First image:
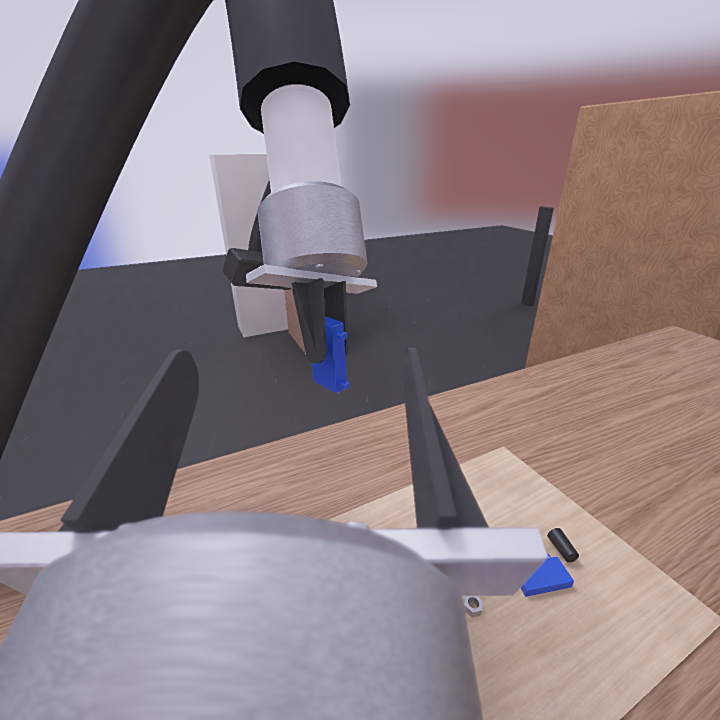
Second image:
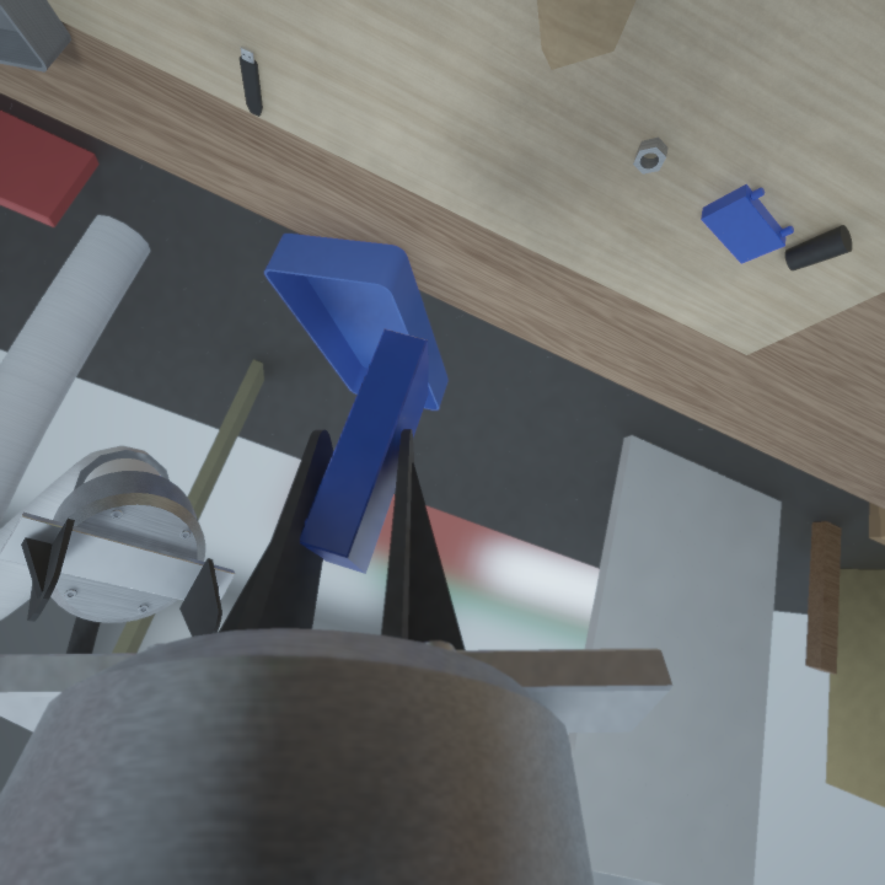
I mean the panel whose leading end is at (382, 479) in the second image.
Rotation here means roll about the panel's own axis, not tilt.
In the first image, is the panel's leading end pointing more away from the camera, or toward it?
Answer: Toward

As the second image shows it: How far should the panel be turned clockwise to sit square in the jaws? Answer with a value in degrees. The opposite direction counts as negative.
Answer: -17

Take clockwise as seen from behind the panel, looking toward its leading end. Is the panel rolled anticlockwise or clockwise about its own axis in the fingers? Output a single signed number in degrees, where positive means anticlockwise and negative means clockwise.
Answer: -17
